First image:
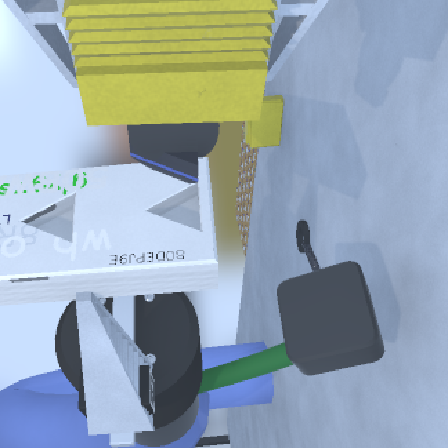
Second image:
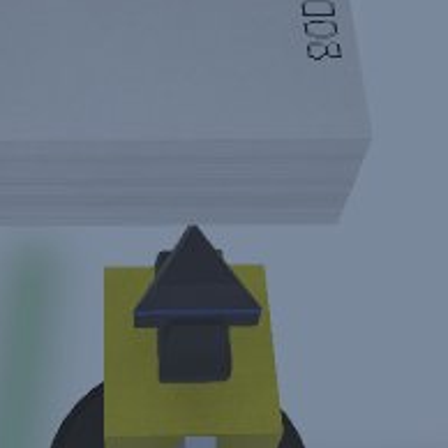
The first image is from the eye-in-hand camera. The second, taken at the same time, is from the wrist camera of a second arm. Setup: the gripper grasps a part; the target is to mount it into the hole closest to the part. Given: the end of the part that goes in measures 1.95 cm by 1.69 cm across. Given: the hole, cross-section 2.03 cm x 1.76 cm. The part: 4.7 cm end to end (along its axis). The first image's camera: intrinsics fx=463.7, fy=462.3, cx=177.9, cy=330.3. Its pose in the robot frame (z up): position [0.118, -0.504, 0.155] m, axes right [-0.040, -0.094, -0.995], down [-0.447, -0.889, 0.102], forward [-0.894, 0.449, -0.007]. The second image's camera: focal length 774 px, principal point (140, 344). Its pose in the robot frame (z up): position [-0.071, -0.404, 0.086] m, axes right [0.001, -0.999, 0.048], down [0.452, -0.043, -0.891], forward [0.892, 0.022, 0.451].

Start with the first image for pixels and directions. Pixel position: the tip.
(174, 166)

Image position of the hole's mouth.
(181, 206)

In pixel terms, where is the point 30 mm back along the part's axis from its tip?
(171, 56)

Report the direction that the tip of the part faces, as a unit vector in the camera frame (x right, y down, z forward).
[0.02, 0.45, 0.90]

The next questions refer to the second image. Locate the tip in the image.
(197, 263)

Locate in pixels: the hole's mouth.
(141, 159)

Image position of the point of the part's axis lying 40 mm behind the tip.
(185, 378)

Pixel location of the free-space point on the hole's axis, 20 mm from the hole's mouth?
(141, 247)

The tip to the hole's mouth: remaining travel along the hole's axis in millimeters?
25.3 mm

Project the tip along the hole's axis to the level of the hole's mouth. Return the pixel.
(210, 157)

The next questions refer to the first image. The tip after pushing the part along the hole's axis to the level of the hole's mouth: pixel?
(181, 227)

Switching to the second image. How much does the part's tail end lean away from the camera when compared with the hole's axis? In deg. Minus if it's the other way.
-3.5

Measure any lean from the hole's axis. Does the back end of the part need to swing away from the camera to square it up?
Yes

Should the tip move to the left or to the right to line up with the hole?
Left

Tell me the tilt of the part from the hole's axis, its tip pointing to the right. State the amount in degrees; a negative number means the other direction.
-0.3

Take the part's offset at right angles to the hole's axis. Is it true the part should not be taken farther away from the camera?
Yes
